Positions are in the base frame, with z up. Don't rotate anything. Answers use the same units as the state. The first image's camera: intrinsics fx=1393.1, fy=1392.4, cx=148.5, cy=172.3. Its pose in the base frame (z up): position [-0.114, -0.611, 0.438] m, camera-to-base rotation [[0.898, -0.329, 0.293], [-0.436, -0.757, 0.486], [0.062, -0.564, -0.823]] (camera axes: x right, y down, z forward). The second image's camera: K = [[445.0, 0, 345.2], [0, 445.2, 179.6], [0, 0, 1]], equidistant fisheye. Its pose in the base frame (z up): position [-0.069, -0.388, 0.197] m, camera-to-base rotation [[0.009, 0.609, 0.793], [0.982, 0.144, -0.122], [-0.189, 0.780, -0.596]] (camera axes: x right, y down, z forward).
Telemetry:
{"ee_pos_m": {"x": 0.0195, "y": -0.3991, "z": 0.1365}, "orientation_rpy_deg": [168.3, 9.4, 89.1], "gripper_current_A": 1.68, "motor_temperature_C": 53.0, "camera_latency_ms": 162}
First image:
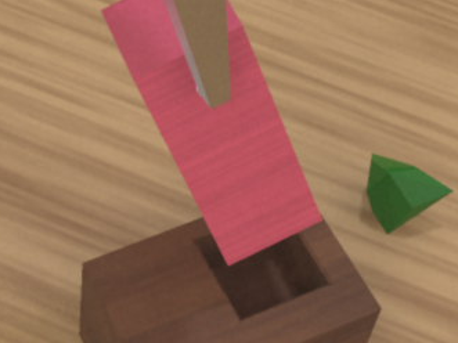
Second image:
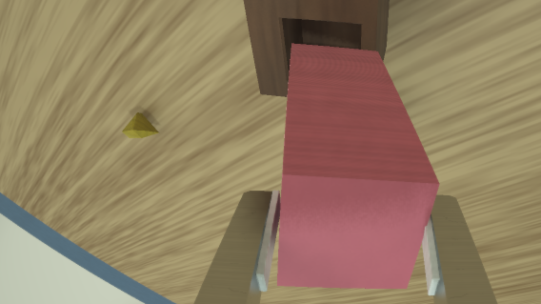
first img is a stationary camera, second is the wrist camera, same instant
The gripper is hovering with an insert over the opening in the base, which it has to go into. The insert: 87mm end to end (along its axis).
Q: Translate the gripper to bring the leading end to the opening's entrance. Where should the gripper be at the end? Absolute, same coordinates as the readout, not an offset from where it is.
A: {"x": 0.0197, "y": -0.4070, "z": 0.1163}

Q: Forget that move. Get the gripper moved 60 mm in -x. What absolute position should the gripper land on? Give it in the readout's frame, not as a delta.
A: {"x": -0.0405, "y": -0.3991, "z": 0.1365}
